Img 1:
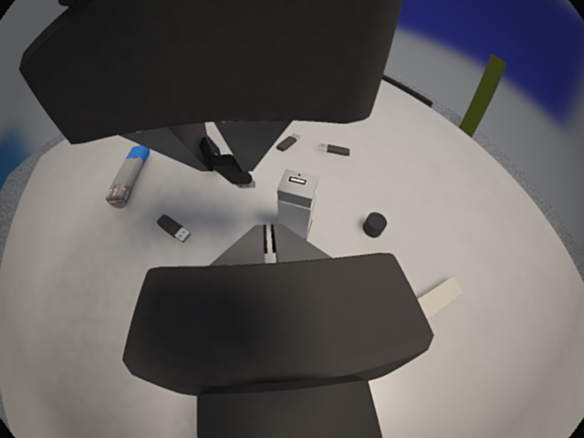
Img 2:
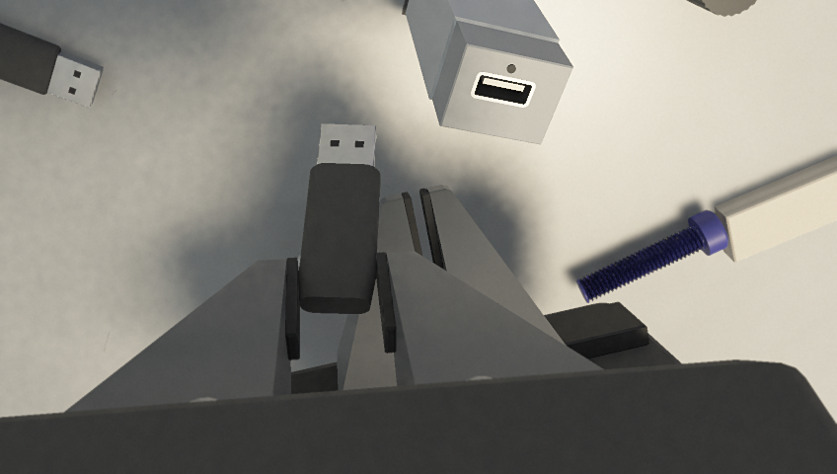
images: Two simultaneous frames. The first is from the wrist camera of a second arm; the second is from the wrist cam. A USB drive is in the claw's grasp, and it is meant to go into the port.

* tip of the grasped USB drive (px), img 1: [247, 185]
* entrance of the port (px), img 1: [297, 180]
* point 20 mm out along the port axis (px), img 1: [298, 161]
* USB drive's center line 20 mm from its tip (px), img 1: [237, 175]
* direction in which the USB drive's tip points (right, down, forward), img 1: [0.12, 0.16, 0.98]
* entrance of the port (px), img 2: [503, 89]
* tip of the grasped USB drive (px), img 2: [349, 130]
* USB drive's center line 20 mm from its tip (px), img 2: [343, 204]
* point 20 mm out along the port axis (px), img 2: [523, 135]
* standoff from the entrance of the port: 2.4 mm
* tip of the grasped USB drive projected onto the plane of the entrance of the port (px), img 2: [348, 125]
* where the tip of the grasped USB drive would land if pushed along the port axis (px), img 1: [247, 187]
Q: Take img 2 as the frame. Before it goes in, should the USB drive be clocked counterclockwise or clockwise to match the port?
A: clockwise
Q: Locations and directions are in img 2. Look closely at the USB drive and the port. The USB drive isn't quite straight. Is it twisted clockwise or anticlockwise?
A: anticlockwise
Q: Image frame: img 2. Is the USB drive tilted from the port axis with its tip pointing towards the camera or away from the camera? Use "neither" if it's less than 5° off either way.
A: towards
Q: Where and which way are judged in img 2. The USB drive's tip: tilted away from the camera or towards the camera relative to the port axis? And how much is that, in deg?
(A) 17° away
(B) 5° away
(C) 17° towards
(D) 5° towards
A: C
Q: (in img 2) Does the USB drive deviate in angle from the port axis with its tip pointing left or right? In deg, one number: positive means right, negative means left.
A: 11
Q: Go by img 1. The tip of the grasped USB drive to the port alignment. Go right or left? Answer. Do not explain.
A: right
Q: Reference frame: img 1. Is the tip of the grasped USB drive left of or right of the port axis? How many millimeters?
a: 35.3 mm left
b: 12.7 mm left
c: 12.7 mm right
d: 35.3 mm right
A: a
